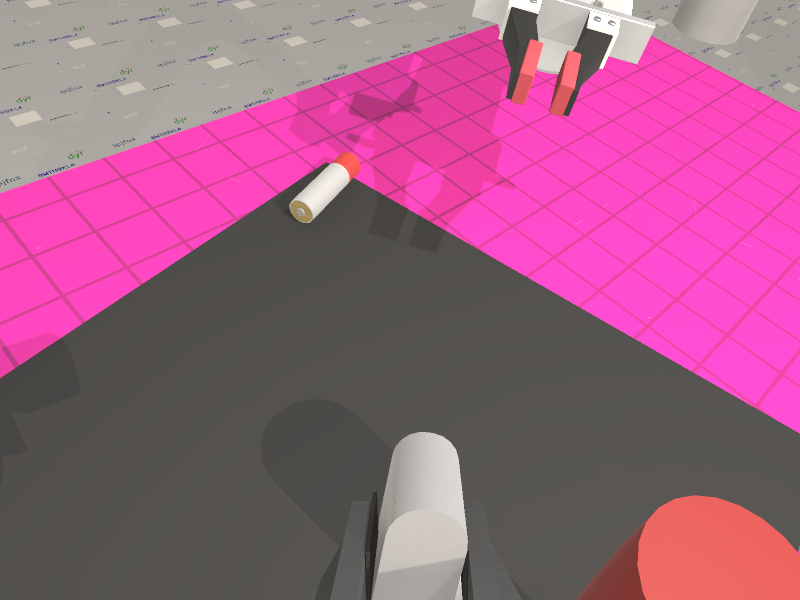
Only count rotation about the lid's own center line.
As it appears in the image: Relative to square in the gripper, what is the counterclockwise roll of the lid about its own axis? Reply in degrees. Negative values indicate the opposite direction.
-12
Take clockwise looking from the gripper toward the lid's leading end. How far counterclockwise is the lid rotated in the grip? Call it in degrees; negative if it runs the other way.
-12
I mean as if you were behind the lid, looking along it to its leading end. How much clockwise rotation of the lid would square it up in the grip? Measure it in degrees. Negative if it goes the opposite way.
-12
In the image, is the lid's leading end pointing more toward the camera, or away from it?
away
